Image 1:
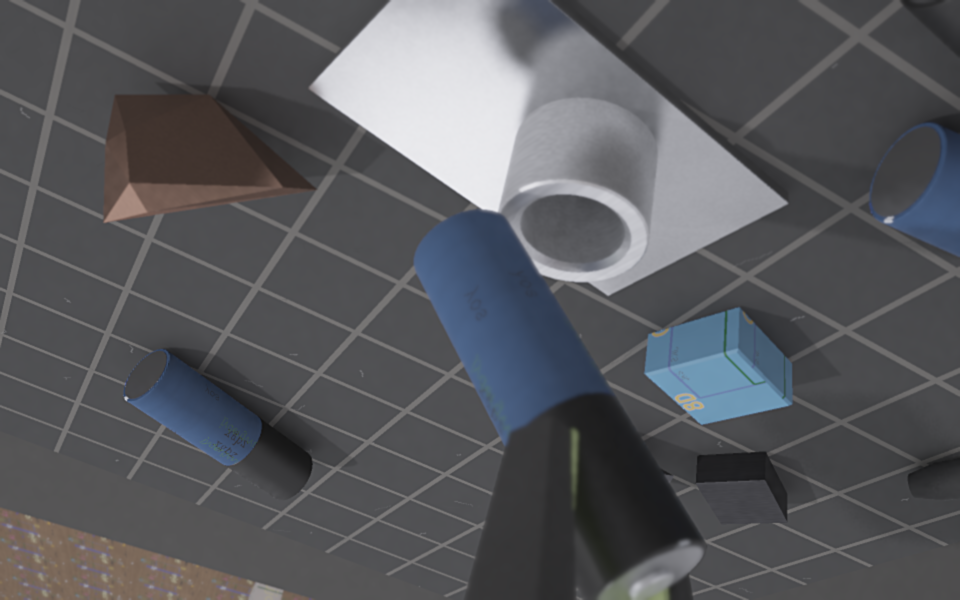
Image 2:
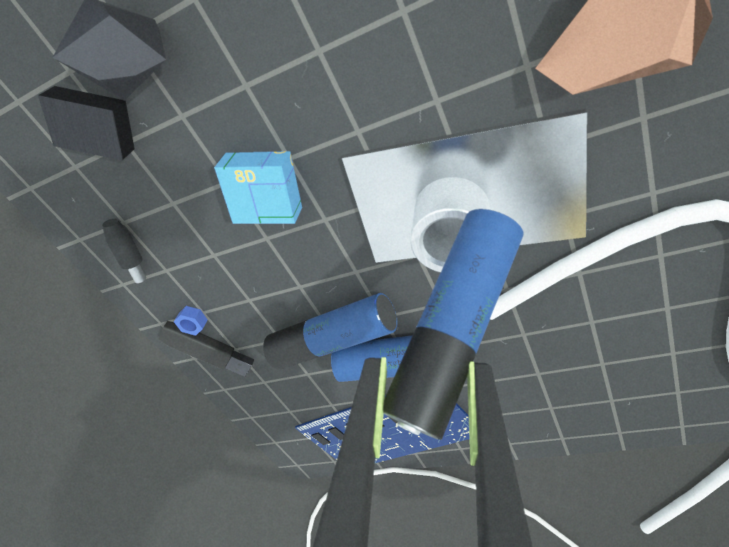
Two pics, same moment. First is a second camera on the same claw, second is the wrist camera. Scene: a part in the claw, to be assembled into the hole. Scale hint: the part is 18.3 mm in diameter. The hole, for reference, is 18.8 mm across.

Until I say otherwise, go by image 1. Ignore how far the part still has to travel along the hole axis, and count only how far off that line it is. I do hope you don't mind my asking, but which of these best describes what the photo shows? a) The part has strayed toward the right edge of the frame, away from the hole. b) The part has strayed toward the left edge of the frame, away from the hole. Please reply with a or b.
b

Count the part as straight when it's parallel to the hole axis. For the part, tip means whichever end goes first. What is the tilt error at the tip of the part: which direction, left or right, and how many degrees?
Left, 33.9°

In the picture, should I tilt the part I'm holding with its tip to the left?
No

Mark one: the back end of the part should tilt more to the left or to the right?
left

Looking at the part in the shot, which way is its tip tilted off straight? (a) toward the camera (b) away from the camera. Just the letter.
b

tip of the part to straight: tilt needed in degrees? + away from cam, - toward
-5.7°
